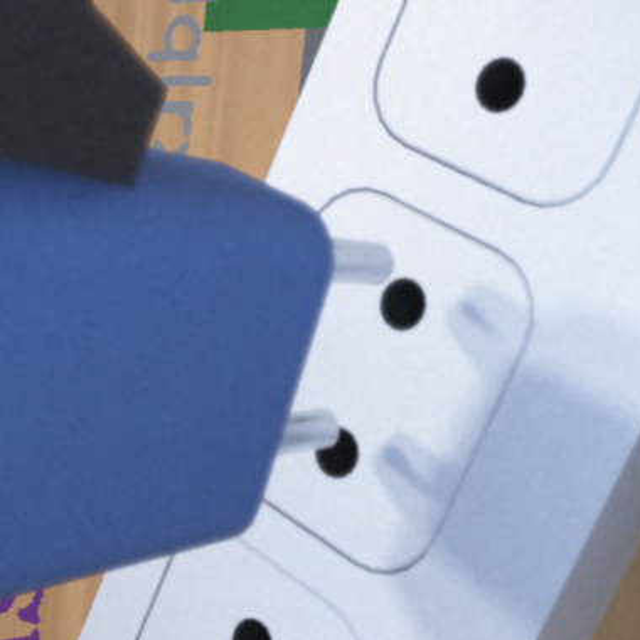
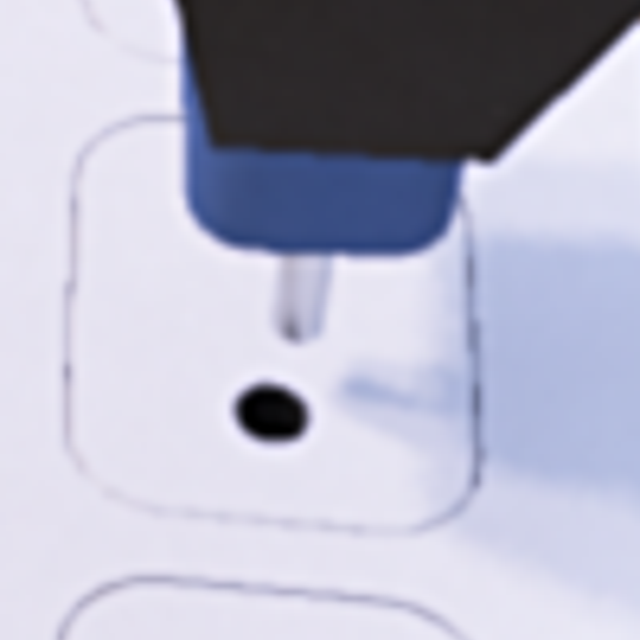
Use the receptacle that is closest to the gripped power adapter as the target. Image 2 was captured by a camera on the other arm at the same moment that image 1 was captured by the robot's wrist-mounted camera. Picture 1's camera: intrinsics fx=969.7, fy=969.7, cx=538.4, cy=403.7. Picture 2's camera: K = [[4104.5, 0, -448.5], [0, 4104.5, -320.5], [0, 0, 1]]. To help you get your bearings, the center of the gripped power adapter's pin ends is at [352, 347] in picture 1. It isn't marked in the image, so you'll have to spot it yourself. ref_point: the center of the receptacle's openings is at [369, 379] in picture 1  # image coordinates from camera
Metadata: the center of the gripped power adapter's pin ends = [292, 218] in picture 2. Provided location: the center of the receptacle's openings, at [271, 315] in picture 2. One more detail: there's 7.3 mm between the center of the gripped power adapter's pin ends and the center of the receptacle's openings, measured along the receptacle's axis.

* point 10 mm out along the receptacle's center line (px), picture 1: [316, 376]
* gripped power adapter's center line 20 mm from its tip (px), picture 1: [209, 352]
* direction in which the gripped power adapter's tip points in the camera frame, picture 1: [0.46, -0.07, 0.89]
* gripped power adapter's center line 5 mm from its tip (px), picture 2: [297, 183]
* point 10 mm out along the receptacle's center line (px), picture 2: [285, 235]
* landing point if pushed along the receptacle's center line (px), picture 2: [281, 277]
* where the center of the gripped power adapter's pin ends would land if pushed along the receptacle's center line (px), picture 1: [388, 351]
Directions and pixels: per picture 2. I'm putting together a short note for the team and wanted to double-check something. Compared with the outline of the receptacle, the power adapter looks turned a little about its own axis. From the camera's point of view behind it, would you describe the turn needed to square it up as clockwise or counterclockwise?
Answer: Clockwise
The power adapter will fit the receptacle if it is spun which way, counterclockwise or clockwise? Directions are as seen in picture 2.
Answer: clockwise
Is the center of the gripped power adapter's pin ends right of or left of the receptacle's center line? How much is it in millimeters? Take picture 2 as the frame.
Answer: 0 mm
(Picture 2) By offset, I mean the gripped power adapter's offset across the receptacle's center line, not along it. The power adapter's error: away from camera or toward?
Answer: Away from the camera.
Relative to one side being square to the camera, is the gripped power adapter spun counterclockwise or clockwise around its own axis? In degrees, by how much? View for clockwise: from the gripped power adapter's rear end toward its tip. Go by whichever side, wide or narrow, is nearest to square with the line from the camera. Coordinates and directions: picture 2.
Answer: 9.0° counterclockwise
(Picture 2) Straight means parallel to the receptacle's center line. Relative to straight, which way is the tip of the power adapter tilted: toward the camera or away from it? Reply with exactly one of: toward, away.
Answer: away
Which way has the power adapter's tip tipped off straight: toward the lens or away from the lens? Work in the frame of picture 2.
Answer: Away from the lens, by 6.6°.
